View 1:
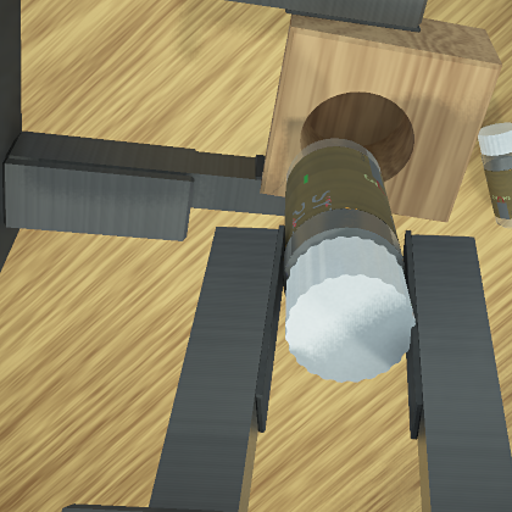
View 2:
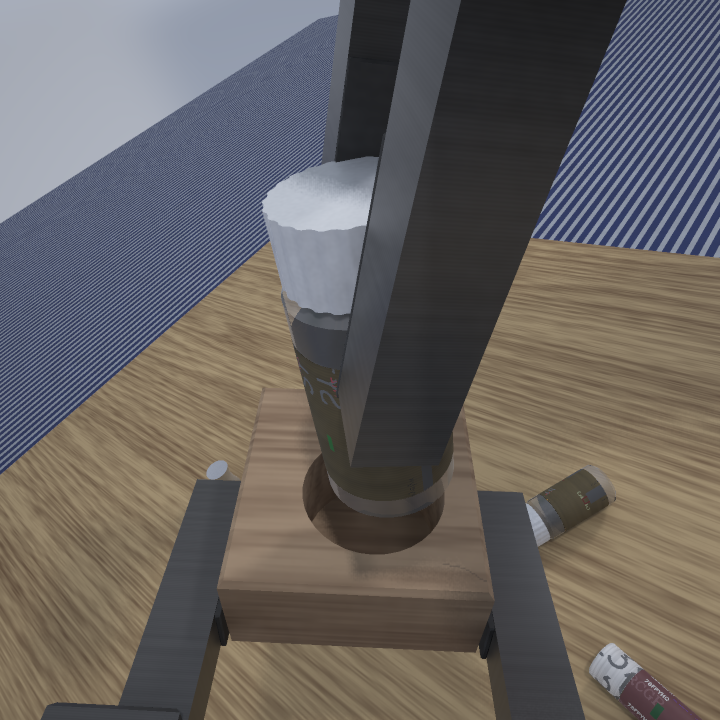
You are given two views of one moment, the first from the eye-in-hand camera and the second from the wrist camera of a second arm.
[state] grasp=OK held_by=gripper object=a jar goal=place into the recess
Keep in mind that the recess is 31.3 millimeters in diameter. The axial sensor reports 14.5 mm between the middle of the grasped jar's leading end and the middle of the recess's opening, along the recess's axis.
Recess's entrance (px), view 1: (357, 141)
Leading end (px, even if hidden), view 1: (333, 178)
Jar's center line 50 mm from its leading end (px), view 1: (347, 303)
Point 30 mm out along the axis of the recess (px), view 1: (361, 212)
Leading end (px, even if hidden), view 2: (391, 470)
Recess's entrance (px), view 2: (373, 489)
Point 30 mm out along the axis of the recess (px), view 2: (379, 391)
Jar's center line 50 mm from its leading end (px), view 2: (355, 240)
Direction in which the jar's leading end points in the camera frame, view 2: [0.15, 0.77, 0.62]
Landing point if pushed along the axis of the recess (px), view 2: (387, 513)
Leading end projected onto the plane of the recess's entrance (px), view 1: (333, 147)

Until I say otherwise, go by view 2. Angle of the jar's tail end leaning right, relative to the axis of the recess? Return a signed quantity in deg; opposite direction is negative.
-9

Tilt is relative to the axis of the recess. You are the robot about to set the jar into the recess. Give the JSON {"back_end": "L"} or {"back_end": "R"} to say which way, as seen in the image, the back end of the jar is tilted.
{"back_end": "L"}

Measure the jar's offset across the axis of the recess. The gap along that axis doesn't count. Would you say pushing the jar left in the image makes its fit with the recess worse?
No

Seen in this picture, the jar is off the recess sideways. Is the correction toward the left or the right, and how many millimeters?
Toward the left, 3.3 mm

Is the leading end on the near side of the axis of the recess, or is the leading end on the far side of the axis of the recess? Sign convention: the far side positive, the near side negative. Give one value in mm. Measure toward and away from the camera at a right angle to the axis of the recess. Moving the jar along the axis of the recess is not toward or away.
-5.8

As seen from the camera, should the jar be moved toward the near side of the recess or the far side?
far

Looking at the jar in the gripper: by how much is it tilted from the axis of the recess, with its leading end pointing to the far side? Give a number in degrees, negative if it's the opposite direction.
-1

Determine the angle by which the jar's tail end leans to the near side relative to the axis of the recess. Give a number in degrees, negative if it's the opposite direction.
-1

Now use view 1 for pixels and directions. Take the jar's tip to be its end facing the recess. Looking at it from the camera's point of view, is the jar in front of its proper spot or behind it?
behind

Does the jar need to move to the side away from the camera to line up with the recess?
No
